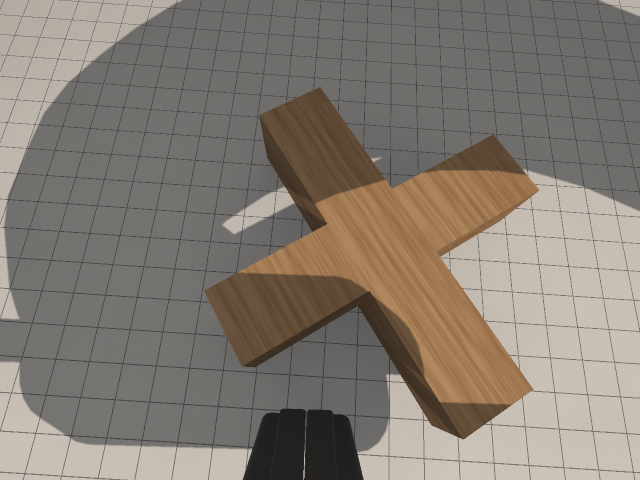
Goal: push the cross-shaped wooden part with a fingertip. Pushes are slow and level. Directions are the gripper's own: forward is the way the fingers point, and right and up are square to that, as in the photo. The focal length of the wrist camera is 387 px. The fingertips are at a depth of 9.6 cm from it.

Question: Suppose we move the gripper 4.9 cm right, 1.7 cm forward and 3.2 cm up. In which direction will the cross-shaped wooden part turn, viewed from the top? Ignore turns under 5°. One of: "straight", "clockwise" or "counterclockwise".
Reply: counterclockwise

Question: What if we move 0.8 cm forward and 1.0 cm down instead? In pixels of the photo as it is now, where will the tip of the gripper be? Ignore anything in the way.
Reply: (304, 454)

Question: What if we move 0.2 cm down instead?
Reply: (304, 448)

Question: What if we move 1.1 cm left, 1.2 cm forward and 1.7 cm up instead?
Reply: (268, 353)

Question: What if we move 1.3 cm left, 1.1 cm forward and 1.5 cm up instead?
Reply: (259, 361)
